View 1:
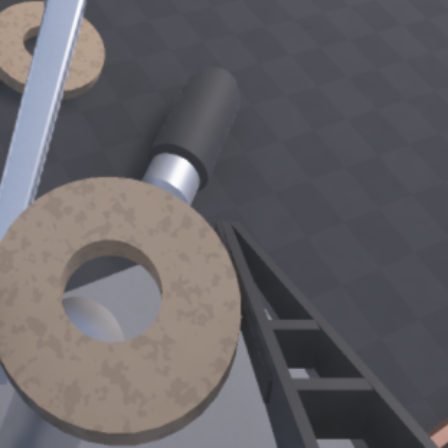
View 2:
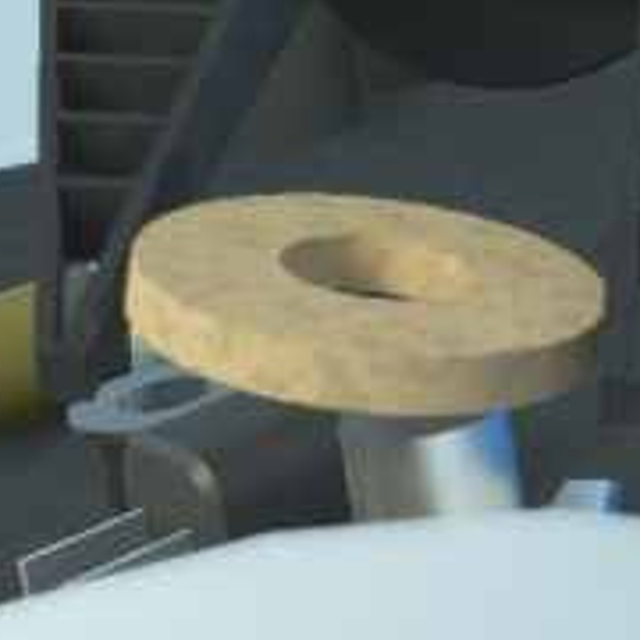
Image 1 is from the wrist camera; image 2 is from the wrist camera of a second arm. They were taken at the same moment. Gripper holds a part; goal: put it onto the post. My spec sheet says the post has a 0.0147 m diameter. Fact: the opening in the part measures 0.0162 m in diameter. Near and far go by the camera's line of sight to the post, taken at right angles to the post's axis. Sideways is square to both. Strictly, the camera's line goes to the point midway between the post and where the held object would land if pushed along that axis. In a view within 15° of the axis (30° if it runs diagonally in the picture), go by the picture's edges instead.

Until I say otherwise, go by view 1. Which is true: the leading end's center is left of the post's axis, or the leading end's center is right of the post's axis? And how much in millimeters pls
right, 1.6 mm
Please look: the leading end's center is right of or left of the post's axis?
right
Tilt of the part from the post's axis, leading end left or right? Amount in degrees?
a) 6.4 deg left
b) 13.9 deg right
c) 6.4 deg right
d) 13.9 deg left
b
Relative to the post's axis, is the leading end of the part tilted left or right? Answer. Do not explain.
right
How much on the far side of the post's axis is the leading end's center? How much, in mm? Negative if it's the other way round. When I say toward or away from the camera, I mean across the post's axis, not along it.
3.4
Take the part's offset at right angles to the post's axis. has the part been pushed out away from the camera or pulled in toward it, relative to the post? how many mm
pushed out away from the camera, 3.4 mm
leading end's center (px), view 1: (111, 303)
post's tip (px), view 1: (82, 341)
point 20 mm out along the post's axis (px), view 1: (110, 281)
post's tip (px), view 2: (423, 406)
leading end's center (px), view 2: (368, 321)
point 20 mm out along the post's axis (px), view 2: (390, 185)
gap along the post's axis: 8.9 mm
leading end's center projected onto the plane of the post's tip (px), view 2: (384, 420)
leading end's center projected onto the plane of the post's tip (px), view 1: (99, 329)
